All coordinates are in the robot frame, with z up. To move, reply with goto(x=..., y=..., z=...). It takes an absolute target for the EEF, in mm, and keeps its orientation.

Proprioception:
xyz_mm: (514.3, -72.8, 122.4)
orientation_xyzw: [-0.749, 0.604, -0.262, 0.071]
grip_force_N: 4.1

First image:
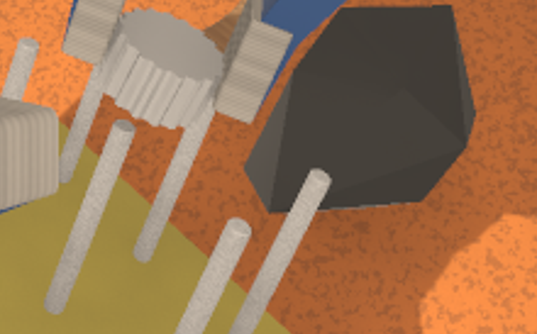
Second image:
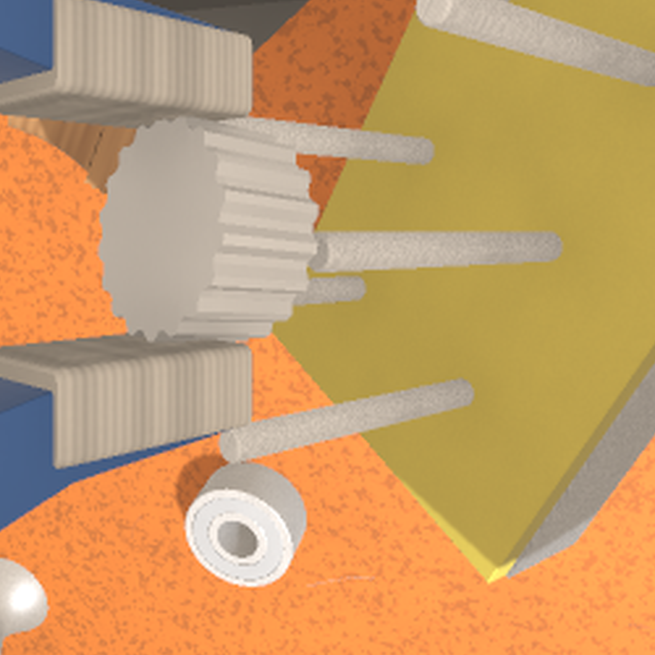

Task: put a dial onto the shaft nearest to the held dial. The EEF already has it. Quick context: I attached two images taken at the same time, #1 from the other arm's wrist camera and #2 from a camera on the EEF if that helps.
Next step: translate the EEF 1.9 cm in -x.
goto(x=495.3, y=-72.8, z=122.4)
